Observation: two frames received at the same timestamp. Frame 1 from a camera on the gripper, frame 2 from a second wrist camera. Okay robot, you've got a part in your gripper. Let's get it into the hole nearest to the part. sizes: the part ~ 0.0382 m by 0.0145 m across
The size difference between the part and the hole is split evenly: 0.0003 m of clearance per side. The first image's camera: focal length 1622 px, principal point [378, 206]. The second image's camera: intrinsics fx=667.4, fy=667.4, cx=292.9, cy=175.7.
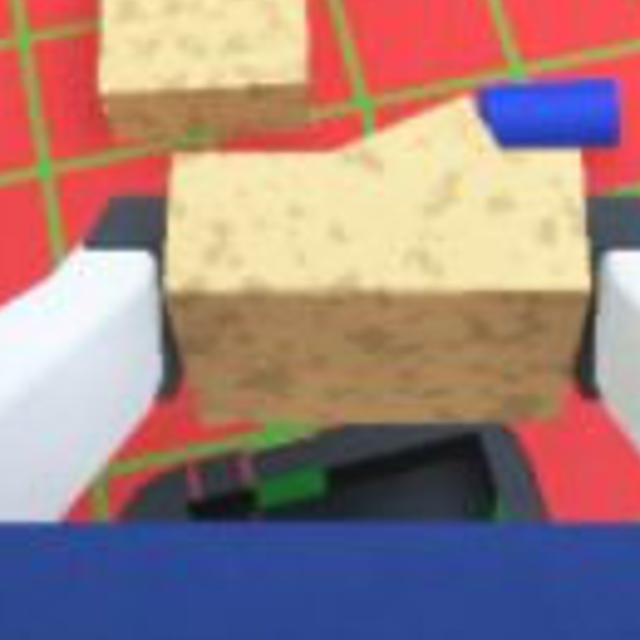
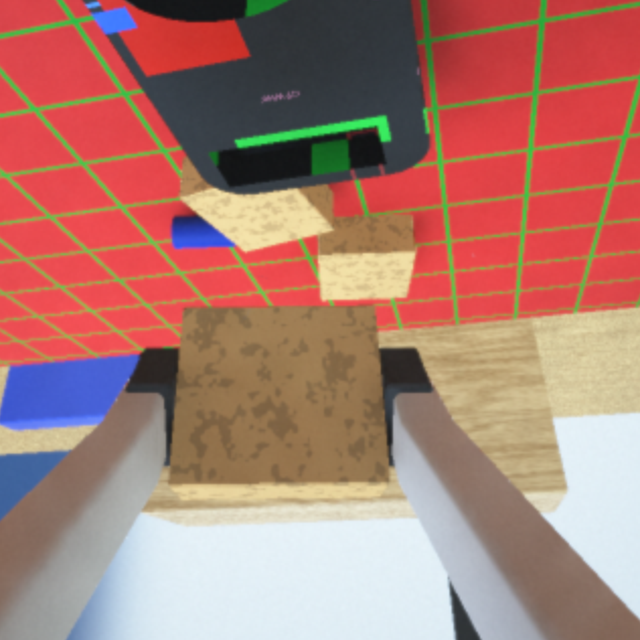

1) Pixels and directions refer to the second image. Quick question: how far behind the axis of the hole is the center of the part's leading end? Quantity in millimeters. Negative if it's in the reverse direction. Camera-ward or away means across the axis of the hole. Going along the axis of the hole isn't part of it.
5.9
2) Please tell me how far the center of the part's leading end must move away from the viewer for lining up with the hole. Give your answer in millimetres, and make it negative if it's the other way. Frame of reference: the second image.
-5.9
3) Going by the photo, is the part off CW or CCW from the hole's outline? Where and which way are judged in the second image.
It's off 14° CW.
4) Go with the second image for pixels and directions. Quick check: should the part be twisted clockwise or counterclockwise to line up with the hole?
counterclockwise
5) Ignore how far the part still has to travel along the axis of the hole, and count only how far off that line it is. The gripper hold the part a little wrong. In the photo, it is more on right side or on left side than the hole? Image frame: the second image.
Left side
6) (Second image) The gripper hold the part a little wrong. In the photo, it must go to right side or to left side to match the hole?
Right side
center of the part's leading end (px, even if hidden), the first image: [380, 362]
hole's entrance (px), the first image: [348, 520]
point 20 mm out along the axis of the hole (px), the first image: [343, 466]
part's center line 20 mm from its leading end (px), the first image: [378, 281]
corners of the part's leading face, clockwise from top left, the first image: [211, 306], [548, 304], [555, 420], [205, 422]
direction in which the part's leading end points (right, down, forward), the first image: [0.01, 0.48, 0.88]
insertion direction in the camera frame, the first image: [0.01, 0.48, 0.88]
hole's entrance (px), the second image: [298, 158]
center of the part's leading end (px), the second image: [279, 319]
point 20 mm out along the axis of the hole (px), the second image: [299, 234]
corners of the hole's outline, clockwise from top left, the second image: [207, 152], [377, 125], [386, 164], [229, 187]
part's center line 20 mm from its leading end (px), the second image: [280, 418]
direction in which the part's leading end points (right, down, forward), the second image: [-0.01, -0.83, 0.56]
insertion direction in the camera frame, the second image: [-0.01, -0.83, 0.55]
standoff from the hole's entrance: 36.6 mm
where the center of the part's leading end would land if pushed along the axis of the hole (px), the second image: [280, 173]
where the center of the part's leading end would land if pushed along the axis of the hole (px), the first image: [382, 476]
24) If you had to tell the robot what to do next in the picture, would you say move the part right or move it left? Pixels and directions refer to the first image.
I'd say move it left.
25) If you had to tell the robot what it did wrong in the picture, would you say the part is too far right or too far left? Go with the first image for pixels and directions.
I'd say it's too far right.
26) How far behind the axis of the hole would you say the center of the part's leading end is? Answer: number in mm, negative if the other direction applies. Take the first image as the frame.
5.7
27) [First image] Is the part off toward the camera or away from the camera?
away from the camera
